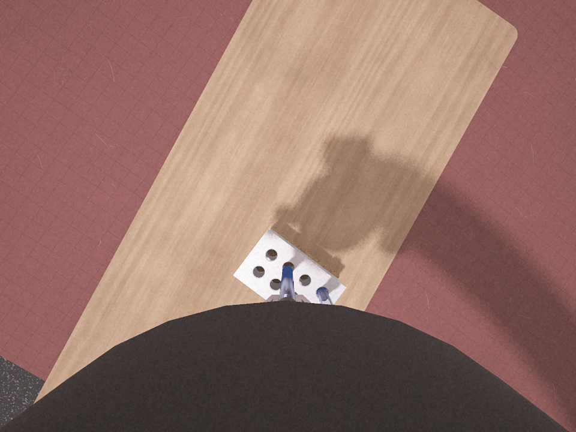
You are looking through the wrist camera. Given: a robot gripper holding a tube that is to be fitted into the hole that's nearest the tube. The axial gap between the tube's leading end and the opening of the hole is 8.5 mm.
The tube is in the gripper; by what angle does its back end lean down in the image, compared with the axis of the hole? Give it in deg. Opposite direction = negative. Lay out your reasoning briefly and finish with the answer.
Tip at x=287, y=271
50 mm back along its center line: x=287, y=285
If it were straight, that would be at x=287, y=285
The difference has a component of 0.0 px up in the image
At about 1.5 px/mm, that's 0.0 / 1.5 = 0.0 mm
Its back end leans asin(0.0 / 50) = 0° that way
Answer: 0
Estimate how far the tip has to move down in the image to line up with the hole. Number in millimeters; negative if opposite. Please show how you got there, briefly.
Tip at x=287, y=271, hole at x=288, y=267
Gap along the axis ≈ 8.5 mm
Pushed straight in, it lands at x=287, y=269
Its miss has a component of 1.6 px down in the image
Scale that way ≈ 1.15 px/mm
Offset = 1.6 / 1.15 = 1.4 mm
Answer: -1.4
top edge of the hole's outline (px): x=288, y=261
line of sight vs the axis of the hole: 10 degrees
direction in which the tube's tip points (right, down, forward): [0.00, 0.00, 1.00]
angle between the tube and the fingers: 0 degrees
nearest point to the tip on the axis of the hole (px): x=288, y=269
